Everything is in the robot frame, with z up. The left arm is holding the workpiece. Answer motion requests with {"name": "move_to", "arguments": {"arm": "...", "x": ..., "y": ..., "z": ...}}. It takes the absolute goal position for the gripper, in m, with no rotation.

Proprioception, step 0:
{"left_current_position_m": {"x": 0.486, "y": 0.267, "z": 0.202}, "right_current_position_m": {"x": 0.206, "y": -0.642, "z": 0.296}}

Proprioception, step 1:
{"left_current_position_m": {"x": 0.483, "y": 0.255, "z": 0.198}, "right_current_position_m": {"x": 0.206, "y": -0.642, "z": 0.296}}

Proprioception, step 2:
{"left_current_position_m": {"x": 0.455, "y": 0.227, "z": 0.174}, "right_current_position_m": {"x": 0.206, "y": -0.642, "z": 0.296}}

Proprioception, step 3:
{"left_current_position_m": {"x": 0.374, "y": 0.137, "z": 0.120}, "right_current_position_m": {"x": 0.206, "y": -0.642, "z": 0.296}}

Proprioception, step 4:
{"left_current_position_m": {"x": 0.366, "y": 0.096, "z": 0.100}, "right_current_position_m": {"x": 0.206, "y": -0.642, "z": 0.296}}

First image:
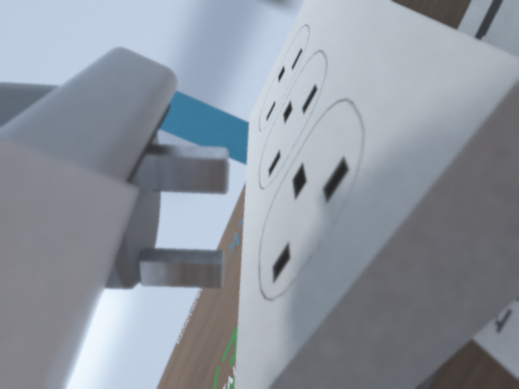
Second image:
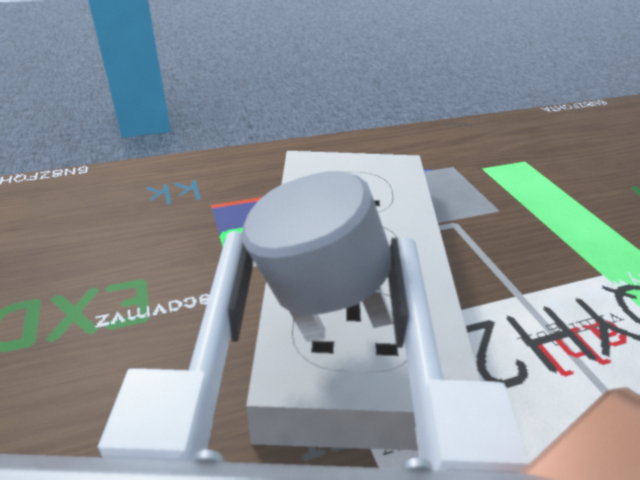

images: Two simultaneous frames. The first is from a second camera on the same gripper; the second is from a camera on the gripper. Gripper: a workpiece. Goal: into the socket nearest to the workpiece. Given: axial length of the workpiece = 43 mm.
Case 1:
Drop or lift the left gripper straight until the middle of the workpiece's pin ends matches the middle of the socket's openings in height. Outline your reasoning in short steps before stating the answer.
Now at {"x": 0.366, "y": 0.096, "z": 0.100}
Move by {"x": 0.000, "y": 0.000, "z": -0.016}
x: 0.366 + 0.000 = 0.366
y: 0.096 + 0.000 = 0.096
z: 0.100 - 0.016 = 0.084
=> {"name": "move_to", "arguments": {"arm": "left", "x": 0.366, "y": 0.096, "z": 0.084}}
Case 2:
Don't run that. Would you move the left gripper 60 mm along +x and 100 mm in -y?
{"name": "move_to", "arguments": {"arm": "left", "x": 0.426, "y": -0.004, "z": 0.100}}
